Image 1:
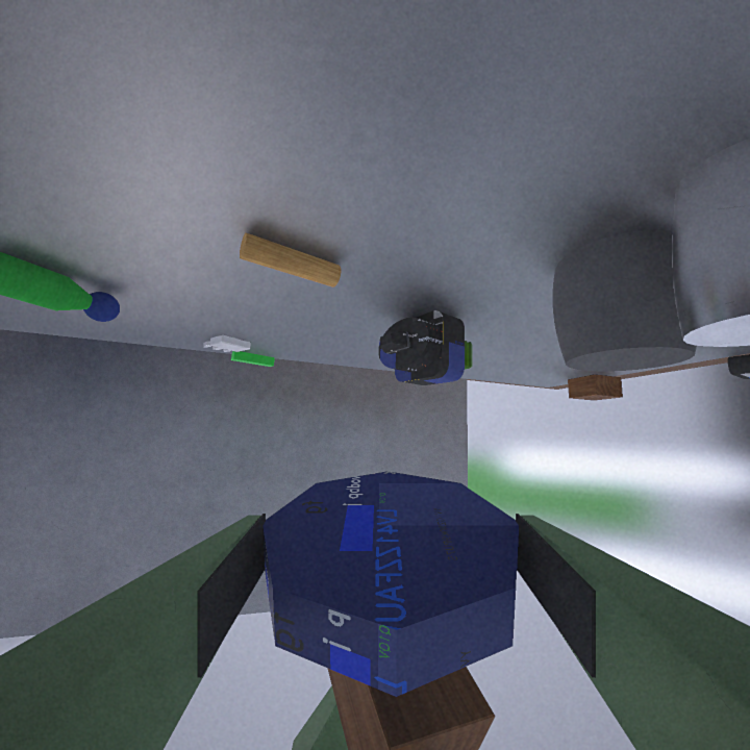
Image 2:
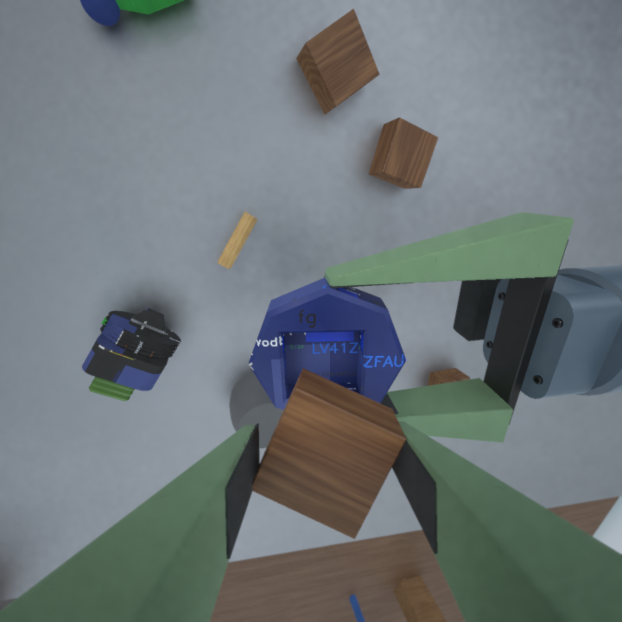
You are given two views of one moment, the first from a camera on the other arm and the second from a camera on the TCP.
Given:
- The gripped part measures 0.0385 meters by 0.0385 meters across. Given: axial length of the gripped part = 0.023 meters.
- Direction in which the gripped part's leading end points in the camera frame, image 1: [0.31, -0.93, -0.19]
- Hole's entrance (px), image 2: [323, 368]

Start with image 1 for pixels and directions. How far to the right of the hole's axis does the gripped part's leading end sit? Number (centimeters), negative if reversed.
0.63
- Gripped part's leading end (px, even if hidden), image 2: [327, 430]

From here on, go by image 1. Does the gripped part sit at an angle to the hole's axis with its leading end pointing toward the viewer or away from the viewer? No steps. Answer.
Toward

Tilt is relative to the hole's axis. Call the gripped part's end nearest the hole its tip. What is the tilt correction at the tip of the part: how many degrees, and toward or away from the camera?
2.5° away from the camera
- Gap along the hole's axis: 3.37 cm
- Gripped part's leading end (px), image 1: [415, 662]
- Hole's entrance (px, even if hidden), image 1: [397, 568]
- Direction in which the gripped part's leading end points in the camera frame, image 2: [0.06, -0.09, 0.99]
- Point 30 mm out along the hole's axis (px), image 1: [397, 652]

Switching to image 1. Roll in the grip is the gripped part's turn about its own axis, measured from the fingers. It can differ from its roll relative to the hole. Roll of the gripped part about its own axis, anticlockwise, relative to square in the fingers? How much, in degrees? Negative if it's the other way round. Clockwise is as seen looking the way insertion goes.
-25.4
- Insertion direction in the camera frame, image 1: [0.00, -0.99, -0.13]
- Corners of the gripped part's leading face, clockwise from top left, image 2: [303, 369], [390, 409], [350, 489], [266, 450]
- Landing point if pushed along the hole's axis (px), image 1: [417, 569]

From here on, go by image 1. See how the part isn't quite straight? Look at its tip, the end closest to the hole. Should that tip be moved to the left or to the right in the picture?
Left

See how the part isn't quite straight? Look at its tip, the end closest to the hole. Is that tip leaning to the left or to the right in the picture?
Right
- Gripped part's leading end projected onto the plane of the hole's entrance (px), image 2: [323, 379]
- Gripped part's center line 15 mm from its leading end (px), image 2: [326, 451]
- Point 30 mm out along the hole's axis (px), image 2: [326, 411]

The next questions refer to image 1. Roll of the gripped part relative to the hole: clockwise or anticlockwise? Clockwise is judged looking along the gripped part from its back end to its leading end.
Clockwise
